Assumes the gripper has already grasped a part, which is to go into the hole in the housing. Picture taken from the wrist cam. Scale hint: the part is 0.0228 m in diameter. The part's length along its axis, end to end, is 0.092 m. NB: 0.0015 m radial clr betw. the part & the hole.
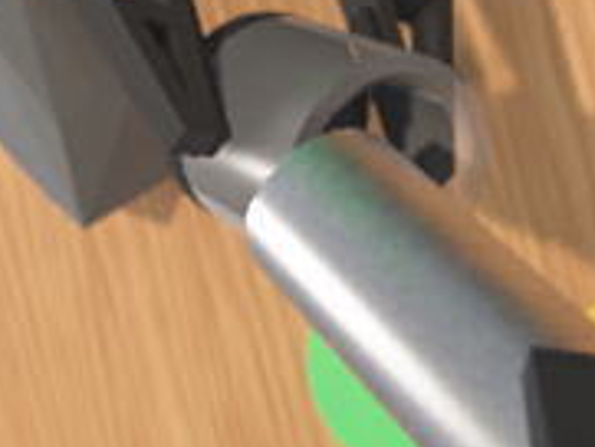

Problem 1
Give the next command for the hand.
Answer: Tilt the part's tail end 12.4° up in the image and 6.9° toward the camera, pivoting on its tip. Move the part 7 mm up in the image and 10 mm away from the camera. Then guide it straight in.

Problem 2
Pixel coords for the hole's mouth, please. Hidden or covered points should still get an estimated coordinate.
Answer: [391, 179]

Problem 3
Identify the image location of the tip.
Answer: [326, 208]

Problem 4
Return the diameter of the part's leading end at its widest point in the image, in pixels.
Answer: 179

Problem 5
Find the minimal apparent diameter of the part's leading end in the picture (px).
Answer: 123

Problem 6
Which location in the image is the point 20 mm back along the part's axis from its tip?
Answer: [416, 297]

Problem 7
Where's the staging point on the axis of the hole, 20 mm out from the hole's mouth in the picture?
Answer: [488, 224]

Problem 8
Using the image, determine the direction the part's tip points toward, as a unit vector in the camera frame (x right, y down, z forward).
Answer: [-0.56, -0.55, 0.62]

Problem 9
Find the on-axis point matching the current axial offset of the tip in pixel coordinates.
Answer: [405, 186]

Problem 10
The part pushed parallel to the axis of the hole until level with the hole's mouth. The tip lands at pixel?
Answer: [313, 201]
